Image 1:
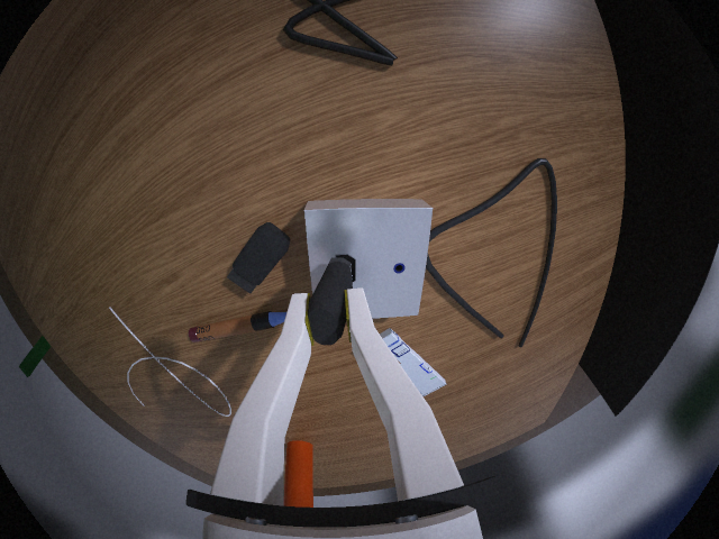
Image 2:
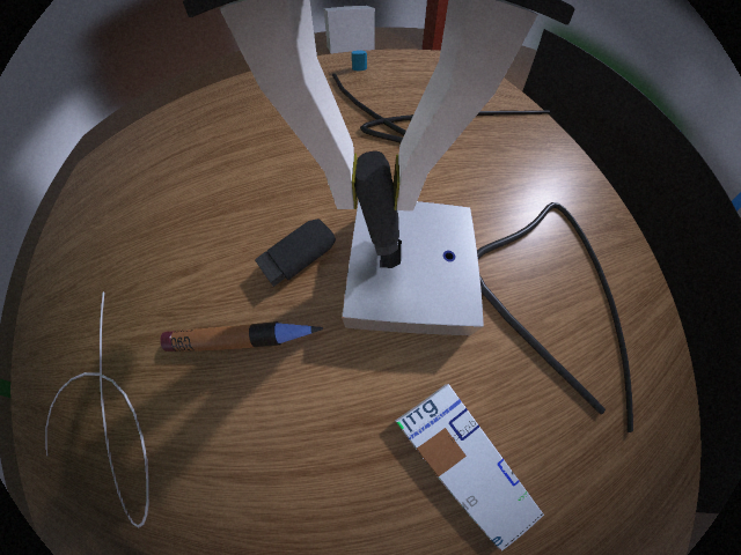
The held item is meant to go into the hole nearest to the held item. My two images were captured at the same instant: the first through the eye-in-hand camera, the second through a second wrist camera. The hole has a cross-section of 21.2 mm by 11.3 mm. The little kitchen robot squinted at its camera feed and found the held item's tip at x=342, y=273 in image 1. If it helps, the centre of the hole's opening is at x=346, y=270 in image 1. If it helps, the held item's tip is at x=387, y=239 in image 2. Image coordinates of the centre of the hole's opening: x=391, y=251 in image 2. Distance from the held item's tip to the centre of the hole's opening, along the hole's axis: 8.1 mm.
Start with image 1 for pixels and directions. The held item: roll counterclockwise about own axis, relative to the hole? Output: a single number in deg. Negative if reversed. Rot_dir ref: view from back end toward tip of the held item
3
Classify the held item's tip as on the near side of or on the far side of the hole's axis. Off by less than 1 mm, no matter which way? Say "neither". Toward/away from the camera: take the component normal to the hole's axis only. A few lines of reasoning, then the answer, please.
Image 1: tip at x=342, y=273, hole at x=346, y=270
Image 2: tip at x=387, y=239, hole at x=391, y=251
Let g be the gap along the axis, d the offset away from image 1's camera, and s the offset to the right in image 1
s ≈ -2.2 mm
In image 1 it looks 1.8 mm out along the axis: 0.49 g + 0.87 d + 0.01 s = 1.8
In image 2 it looks 6.2 mm out along the axis: 0.52 g - 0.85 d + 0.08 s = 6.2
Solving: g = 8.2 mm, d = -2.5 mm
So: Near side
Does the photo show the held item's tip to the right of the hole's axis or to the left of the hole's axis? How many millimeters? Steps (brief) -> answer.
Tip at x=342, y=273, hole at x=346, y=270
Gap along the axis ≈ 8.1 mm
Pushed straight in, it lands at x=342, y=267
Its miss has a component of 3.6 px left
Scale that way ≈ 1.65 px/mm
Offset = 3.6 / 1.65 = 2.2 mm
So: Left, 2.2 mm
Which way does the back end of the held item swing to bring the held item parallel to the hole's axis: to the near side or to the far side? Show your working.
Tip at x=342, y=273
30 mm back along its center line: x=332, y=302
If it were straight, that would be at x=344, y=305
The difference has a component of 2.9 px to the near side
At about 1.67 px/mm, that's 2.9 / 1.67 = 1.7 mm
Its back end leans asin(1.7 / 30) = 3° that way, so its tip points to the far side
So: Far side
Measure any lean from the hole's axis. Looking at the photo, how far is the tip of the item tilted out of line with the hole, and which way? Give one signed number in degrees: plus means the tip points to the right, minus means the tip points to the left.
11°
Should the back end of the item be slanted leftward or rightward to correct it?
It should be slanted rightward.
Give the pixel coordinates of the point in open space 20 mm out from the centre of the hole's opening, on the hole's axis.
x=347, y=288
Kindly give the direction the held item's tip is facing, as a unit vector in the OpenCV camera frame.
[0.11, -0.44, 0.89]
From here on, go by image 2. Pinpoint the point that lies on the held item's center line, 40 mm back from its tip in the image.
x=374, y=181
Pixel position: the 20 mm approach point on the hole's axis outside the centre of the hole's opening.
x=393, y=230
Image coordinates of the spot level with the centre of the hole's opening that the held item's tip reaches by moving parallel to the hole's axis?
x=387, y=247
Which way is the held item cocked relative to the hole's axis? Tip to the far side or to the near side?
Near side
